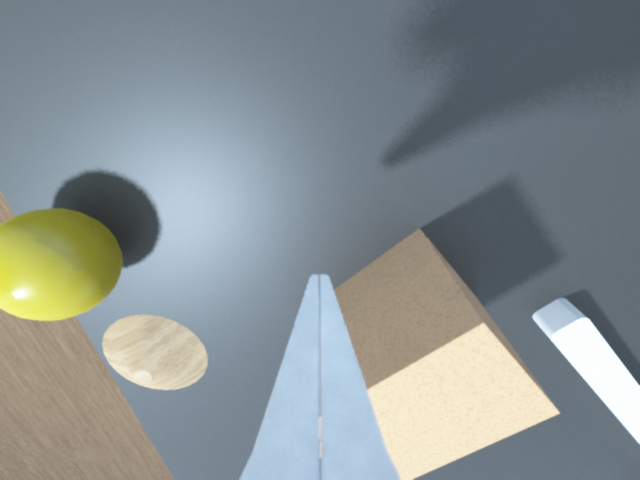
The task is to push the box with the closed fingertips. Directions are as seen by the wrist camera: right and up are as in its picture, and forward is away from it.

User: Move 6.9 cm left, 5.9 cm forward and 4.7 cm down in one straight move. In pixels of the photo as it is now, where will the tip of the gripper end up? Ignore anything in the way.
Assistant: [189, 355]

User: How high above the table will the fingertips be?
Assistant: 3.4 cm

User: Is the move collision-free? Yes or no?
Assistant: Yes

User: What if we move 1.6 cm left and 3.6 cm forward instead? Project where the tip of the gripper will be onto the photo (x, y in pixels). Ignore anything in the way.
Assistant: [284, 269]

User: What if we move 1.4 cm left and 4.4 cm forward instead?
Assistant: [290, 269]

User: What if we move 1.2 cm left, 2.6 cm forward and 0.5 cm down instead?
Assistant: [291, 282]
